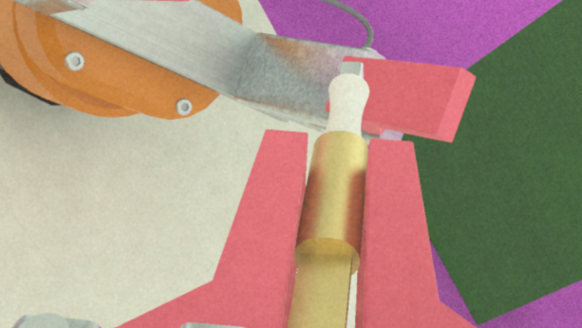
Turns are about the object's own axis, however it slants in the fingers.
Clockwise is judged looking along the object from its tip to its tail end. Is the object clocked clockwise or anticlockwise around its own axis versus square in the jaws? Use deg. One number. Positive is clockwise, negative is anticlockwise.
6

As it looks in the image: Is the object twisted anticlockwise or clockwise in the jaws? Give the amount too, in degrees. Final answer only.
6 deg anticlockwise
